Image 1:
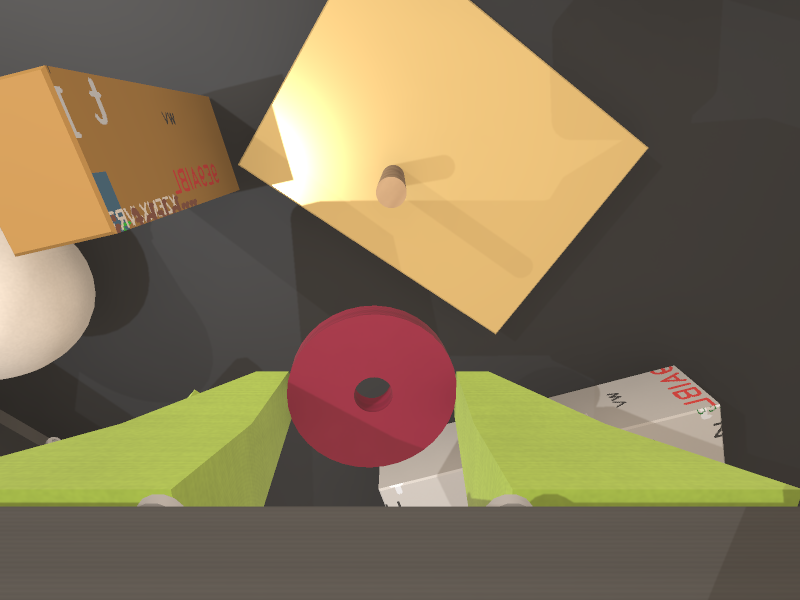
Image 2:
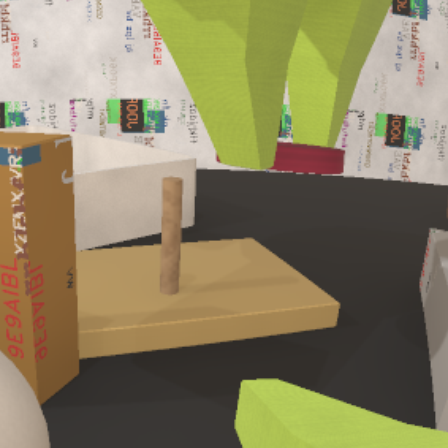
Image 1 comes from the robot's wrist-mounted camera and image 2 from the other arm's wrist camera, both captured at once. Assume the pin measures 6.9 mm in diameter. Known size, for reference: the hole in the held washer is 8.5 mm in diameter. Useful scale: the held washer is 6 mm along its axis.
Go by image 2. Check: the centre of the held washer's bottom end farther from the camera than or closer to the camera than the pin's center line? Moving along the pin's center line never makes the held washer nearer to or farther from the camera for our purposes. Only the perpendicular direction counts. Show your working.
Leading end at (279, 165), pin at (172, 178)
Gap along the axis ≈ 11.4 mm
Pushed straight on, it lands at (276, 204)
Its miss has a component of 18.2 px closer to the camera
Scale that way ≈ 0.72 px/mm
Offset = 18.2 / 0.72 = 25.3 mm
Final answer: closer

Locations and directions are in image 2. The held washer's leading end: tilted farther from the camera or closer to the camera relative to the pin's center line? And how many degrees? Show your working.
If it were straight, the held washer would be seen about 80° from end-on
It's seen about 86° from end-on
Its rear end leans 86 - 80 = 6° farther from the camera, so its leading end points closer to the camera
Final answer: 6° closer

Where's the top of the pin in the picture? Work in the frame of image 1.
(391, 192)

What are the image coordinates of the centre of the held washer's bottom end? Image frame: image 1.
(372, 381)

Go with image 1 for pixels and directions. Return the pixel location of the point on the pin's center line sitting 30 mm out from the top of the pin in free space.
(388, 214)

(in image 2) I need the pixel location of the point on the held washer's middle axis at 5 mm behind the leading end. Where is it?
(280, 148)

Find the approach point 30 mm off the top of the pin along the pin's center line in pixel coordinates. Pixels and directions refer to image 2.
(173, 90)

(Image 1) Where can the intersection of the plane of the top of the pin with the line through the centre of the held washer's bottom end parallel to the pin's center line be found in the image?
(374, 359)

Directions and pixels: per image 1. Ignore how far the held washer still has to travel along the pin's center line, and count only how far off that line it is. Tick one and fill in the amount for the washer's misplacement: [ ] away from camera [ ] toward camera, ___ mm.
Away from camera, 41.8 mm

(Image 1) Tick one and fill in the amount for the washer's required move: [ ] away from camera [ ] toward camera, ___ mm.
Toward camera, 41.8 mm
